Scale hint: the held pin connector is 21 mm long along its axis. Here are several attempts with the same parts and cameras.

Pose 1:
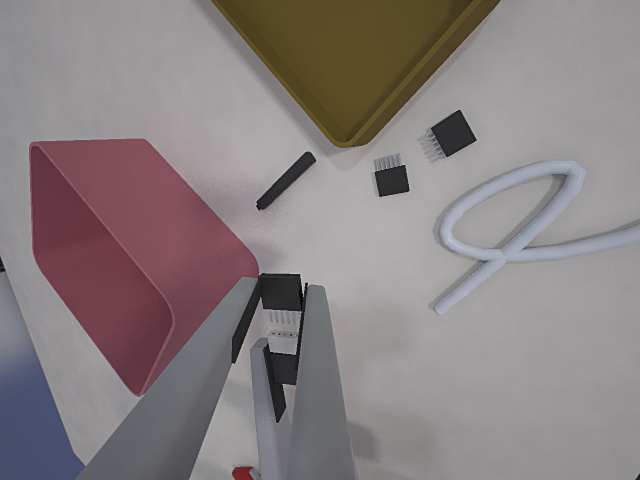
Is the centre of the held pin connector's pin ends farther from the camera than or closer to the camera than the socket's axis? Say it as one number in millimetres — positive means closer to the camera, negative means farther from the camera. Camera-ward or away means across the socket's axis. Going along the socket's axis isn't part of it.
0.0
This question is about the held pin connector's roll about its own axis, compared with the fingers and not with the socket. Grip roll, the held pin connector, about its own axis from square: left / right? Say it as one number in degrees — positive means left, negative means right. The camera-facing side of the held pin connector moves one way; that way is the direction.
17
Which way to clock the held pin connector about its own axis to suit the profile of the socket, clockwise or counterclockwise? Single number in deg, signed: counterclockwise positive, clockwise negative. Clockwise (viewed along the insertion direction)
0
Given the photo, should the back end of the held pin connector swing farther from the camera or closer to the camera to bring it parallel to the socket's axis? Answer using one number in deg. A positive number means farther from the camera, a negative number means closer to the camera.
0
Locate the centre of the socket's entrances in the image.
[287, 334]
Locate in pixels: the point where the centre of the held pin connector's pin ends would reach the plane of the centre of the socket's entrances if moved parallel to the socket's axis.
[287, 334]
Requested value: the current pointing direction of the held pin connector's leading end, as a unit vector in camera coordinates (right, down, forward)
[0.11, 0.96, 0.27]

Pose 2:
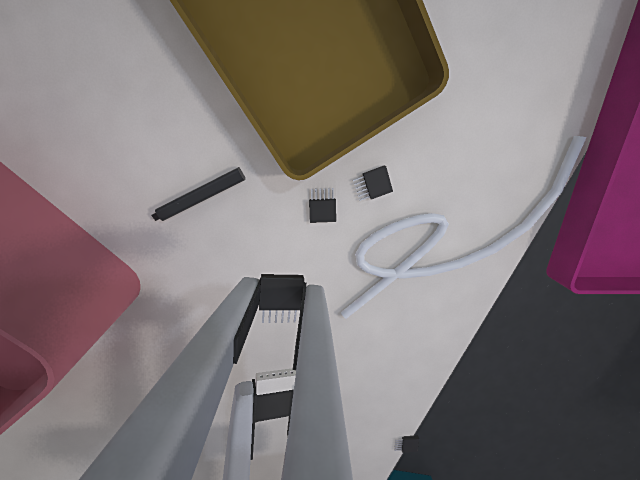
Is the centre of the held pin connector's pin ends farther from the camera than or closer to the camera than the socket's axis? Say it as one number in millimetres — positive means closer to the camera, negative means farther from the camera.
-4.7
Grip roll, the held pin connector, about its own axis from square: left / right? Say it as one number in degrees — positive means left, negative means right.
-12
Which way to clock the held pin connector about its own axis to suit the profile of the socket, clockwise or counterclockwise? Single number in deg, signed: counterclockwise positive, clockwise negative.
6
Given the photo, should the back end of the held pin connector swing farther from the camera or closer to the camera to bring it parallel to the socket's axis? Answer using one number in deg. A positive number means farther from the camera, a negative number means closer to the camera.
0
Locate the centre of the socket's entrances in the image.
[276, 374]
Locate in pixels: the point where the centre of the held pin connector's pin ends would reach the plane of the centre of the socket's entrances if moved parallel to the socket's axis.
[274, 365]
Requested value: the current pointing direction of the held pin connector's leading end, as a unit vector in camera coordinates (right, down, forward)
[-0.12, 0.93, 0.34]

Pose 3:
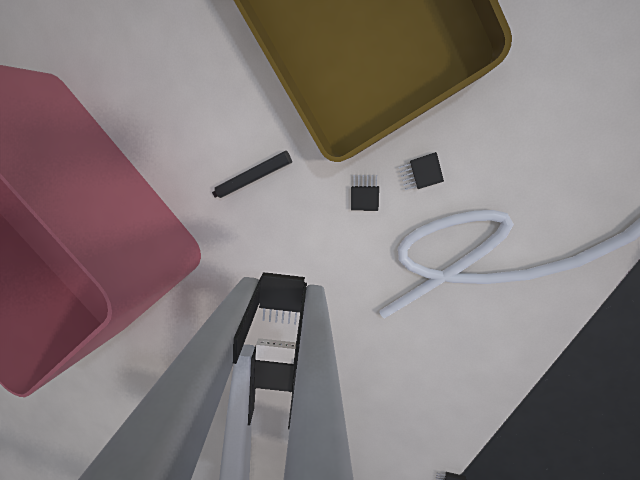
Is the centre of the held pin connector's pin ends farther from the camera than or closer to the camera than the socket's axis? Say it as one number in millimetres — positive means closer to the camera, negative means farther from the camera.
0.0
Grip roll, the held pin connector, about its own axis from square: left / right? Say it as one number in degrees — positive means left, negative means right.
0
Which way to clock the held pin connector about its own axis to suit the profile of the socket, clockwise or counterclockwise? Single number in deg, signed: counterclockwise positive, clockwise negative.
0
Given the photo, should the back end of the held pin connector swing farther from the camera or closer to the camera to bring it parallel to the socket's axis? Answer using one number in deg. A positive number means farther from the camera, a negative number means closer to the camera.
0
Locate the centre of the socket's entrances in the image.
[277, 343]
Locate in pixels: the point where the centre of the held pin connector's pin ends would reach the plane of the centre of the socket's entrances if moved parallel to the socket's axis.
[277, 343]
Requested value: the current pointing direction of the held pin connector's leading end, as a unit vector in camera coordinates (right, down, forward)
[-0.12, 0.93, 0.34]
